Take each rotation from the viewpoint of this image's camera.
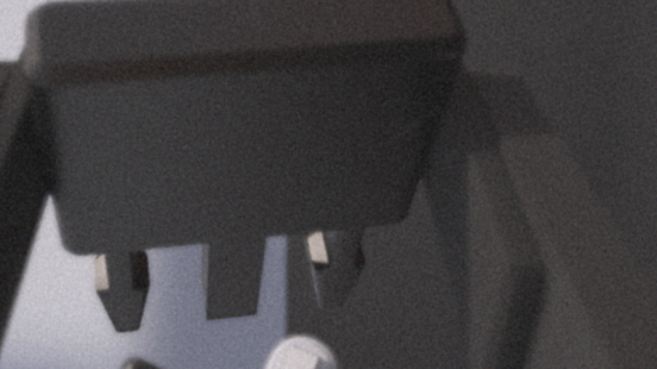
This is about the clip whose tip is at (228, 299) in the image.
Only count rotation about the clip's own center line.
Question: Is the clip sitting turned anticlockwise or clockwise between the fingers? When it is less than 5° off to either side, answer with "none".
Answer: Anticlockwise
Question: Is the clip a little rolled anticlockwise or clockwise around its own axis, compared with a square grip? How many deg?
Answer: Anticlockwise, 9°
